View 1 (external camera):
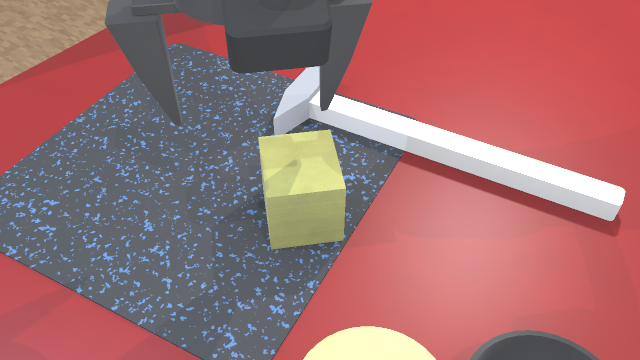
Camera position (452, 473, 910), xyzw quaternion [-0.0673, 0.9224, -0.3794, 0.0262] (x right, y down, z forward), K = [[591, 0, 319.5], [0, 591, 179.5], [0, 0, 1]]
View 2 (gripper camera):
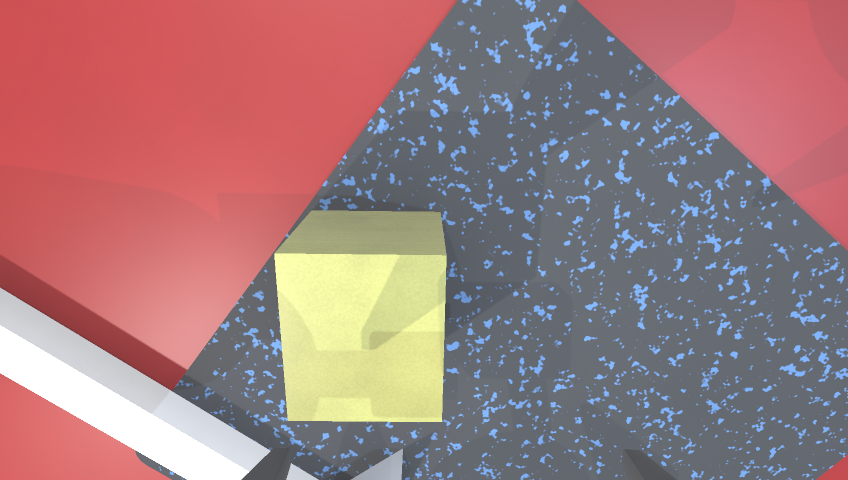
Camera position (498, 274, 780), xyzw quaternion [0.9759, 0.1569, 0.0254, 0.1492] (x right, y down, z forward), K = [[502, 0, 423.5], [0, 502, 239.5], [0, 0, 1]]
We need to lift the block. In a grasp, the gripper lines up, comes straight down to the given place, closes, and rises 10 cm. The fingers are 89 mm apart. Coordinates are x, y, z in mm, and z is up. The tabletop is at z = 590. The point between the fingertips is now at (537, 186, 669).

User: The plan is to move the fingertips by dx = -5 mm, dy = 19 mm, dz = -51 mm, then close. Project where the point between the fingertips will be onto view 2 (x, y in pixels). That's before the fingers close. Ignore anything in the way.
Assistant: (453, 307)

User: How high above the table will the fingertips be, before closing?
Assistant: 28 mm

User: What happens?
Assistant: A finger hits the block on the way in.

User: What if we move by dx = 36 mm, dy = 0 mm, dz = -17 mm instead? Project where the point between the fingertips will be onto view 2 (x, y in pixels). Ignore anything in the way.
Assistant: (564, 447)

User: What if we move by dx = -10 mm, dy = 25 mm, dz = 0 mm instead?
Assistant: (452, 365)

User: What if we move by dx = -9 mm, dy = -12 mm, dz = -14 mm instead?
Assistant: (411, 444)

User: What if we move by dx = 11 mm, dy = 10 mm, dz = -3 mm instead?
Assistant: (505, 428)
